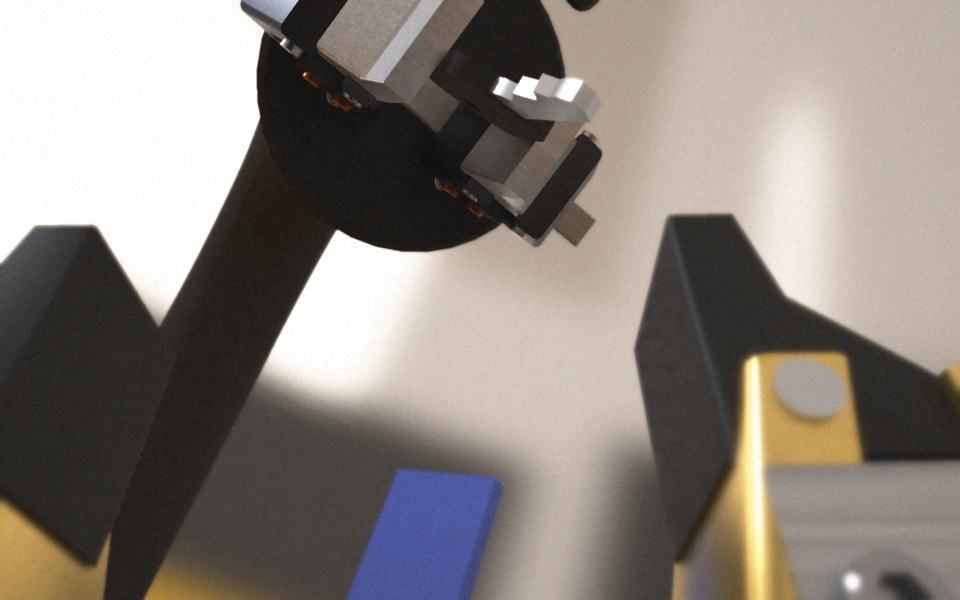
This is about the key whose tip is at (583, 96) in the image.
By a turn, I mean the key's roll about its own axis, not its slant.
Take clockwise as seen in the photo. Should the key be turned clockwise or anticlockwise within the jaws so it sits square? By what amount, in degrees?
Clockwise, 6°

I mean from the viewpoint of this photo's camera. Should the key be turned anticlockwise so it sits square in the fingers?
No

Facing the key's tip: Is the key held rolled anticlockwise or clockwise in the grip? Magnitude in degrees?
Anticlockwise, 6°
